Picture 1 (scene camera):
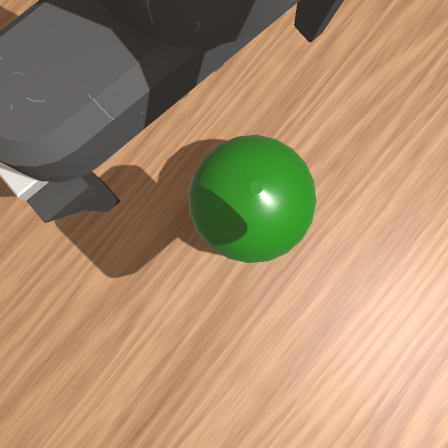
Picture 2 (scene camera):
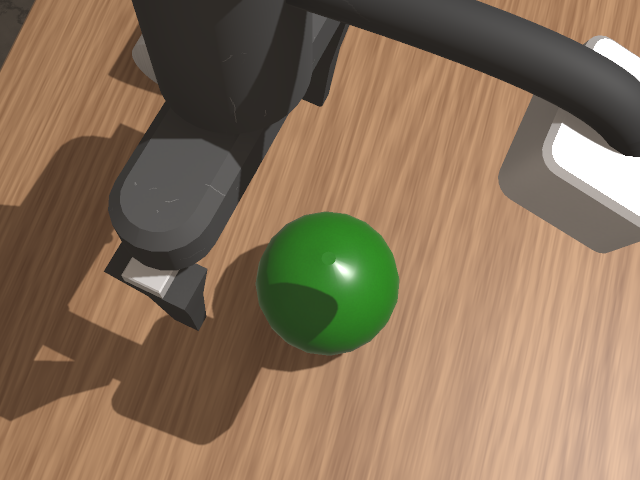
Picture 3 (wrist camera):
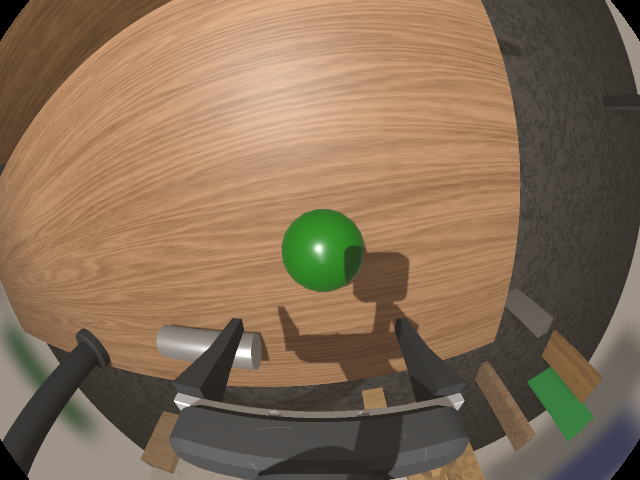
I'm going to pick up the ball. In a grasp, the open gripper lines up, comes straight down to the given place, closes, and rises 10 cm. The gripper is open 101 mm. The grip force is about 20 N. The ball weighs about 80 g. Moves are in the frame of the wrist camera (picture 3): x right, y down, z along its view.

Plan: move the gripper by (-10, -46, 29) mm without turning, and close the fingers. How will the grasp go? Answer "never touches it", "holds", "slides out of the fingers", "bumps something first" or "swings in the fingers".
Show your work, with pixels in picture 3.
Open fingertips: (240, 252) and (373, 252)
Their height above the table: 38 mm
Way in: clear.
The fingers overlap it by 25 mm from their tips.
Width at the pads: 60 mm
Once gripped, the pads press on it about 10° from head-on.
Weight: about 80 g
Center of mass: (323, 250), 1 mm horizontally from the middle of where it's gripped
The pads can hold that.
Answer: holds
